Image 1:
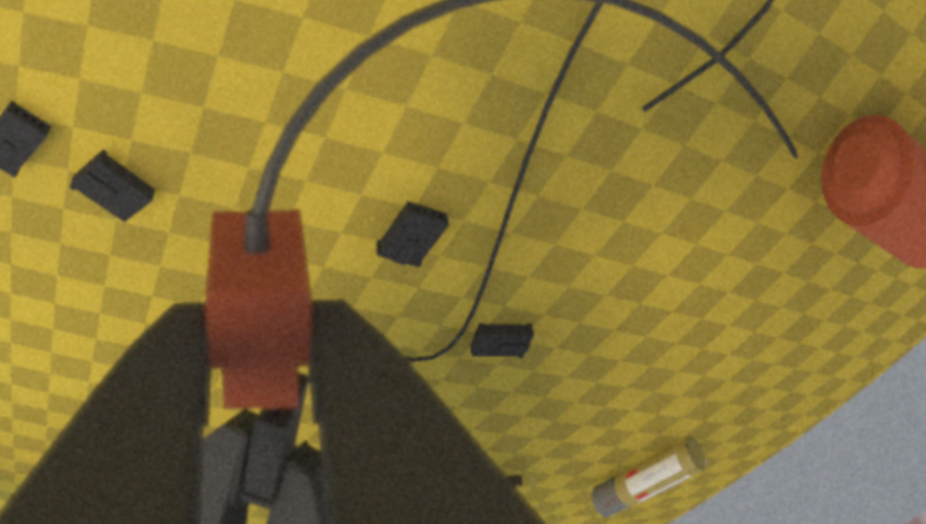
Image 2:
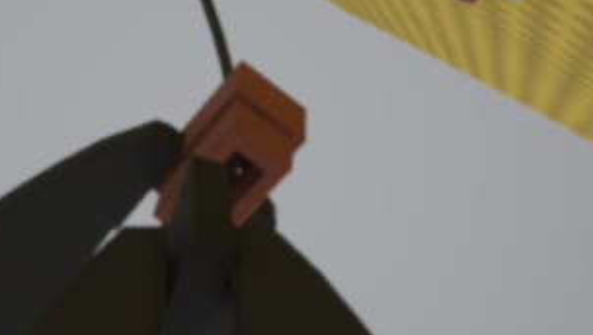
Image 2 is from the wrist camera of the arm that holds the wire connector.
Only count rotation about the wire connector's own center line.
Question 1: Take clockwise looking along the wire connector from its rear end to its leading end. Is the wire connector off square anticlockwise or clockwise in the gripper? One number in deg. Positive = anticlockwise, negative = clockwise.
-16.9

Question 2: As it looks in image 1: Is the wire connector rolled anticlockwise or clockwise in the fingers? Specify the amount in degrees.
16.9° anticlockwise

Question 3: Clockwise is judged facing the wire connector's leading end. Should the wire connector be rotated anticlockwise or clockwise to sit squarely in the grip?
clockwise

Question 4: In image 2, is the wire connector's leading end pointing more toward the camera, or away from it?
away
